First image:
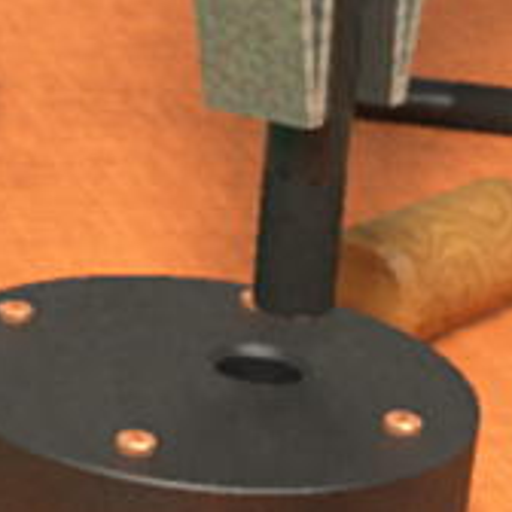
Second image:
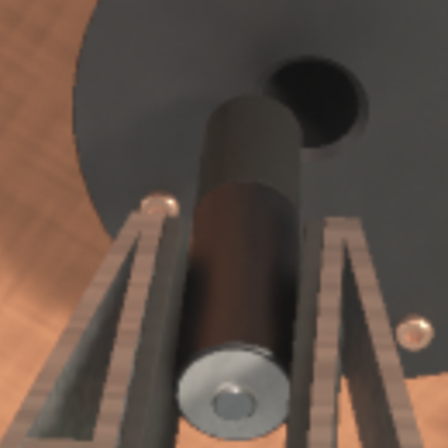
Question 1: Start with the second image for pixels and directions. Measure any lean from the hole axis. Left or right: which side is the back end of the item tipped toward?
Right
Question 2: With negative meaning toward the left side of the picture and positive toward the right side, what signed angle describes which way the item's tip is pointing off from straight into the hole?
-3°
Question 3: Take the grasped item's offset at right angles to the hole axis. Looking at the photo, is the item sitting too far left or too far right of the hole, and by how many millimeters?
Too far left, 6 mm
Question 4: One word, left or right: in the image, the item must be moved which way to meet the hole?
right
